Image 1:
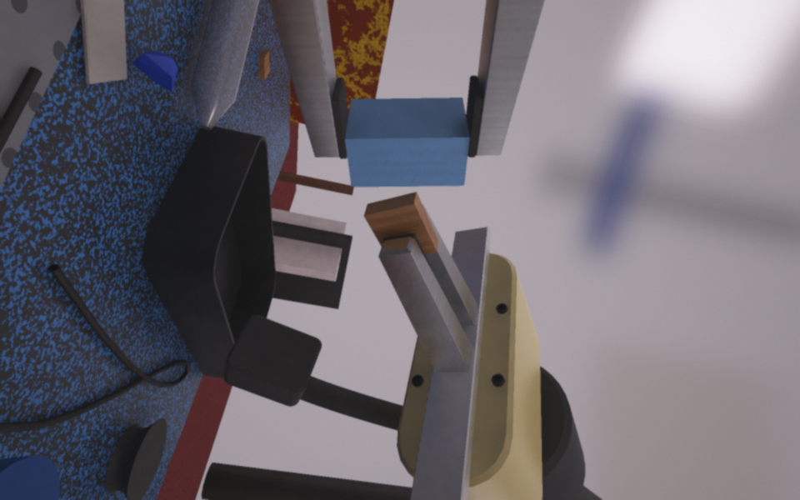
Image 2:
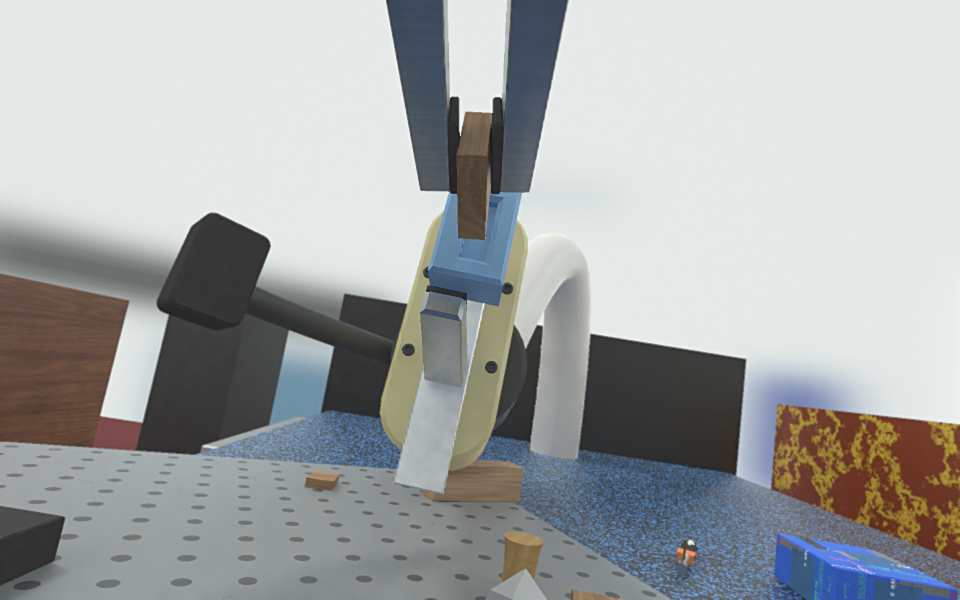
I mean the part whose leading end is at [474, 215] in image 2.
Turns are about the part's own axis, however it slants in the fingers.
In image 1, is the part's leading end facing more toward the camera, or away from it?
toward
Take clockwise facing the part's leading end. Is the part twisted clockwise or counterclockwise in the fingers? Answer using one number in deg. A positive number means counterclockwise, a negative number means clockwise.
4.3
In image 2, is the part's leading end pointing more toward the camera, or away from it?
away
